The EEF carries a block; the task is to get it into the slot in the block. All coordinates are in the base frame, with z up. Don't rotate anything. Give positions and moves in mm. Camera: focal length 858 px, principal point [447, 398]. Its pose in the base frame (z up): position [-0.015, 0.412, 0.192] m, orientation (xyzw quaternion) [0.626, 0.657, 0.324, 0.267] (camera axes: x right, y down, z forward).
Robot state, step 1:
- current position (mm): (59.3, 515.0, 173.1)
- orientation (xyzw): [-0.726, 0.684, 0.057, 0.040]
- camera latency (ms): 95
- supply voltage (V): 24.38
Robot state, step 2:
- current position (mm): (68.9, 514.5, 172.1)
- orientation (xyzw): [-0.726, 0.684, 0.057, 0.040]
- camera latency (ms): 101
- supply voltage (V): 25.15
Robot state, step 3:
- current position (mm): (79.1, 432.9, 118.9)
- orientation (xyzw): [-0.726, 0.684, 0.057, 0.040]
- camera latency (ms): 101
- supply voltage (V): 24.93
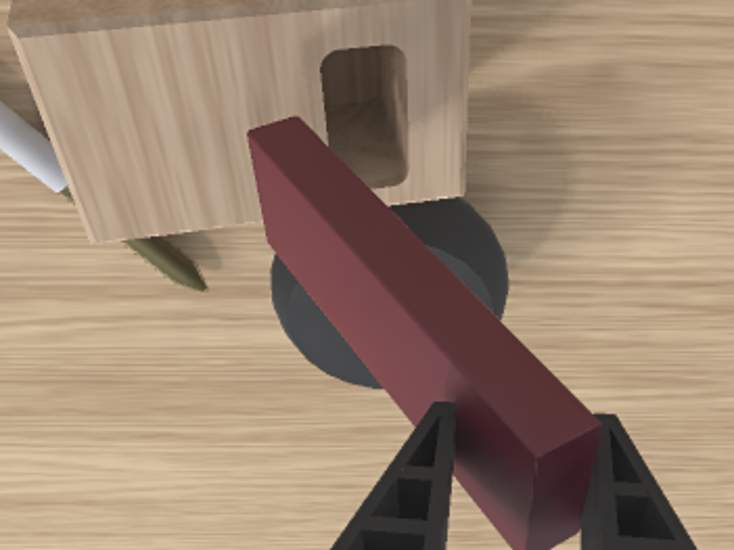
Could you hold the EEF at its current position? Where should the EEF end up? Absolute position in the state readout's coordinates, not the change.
(79.1, 432.9, 118.9)
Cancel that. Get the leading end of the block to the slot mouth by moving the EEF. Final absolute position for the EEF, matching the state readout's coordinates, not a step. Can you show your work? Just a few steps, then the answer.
Now at (79.1, 432.9, 118.9)
Move by (-4.6, 15.6, -13.4)
x: 79.1 - 4.6 = 74.5
y: 432.9 + 15.6 = 448.5
z: 118.9 - 13.4 = 105.5
Answer: (74.5, 448.5, 105.5)
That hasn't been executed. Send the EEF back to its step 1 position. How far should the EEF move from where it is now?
(-19.8, 82.1, 54.2)
